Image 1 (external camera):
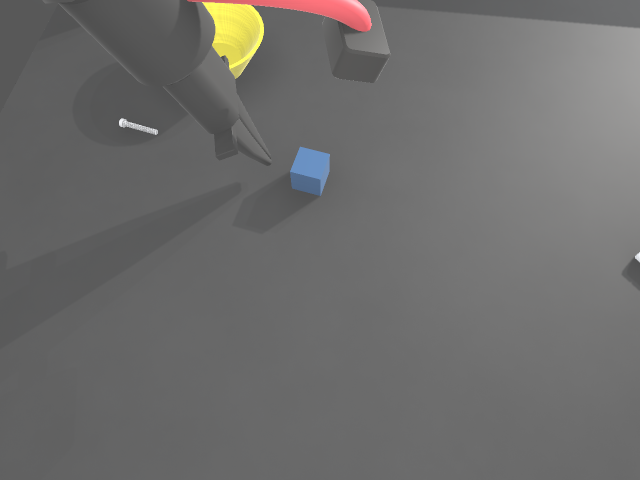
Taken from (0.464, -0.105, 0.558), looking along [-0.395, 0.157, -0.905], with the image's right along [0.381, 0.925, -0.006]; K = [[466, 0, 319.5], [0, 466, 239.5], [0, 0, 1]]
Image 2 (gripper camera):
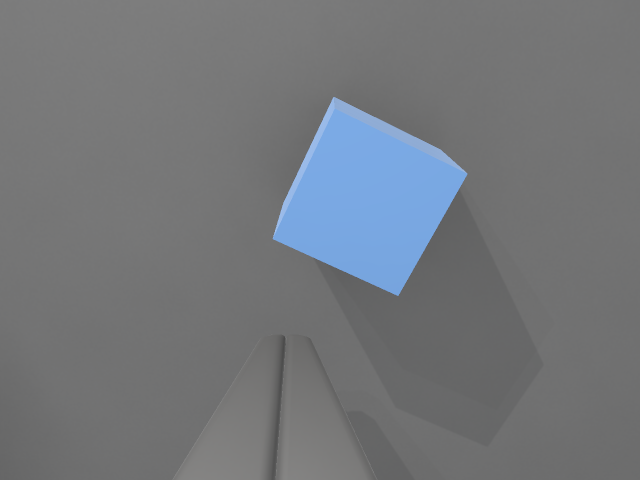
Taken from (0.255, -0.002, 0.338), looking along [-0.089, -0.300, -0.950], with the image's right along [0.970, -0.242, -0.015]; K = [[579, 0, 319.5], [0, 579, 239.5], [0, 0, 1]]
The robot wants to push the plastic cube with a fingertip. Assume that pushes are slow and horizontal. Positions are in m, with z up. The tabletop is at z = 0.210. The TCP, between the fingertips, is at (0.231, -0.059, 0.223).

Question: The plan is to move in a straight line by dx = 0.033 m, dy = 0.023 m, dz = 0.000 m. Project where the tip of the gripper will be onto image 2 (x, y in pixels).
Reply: (413, 209)

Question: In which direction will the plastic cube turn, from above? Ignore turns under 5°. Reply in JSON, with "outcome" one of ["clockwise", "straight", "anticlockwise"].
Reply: {"outcome": "anticlockwise"}
